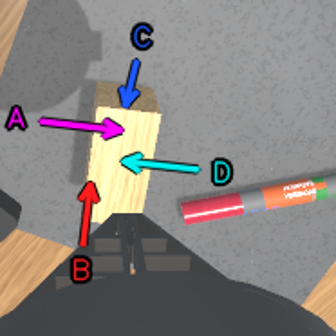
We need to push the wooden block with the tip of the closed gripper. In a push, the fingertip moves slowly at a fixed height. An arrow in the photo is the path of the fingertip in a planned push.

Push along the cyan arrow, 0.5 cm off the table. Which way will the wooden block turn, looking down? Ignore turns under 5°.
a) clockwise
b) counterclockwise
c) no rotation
a
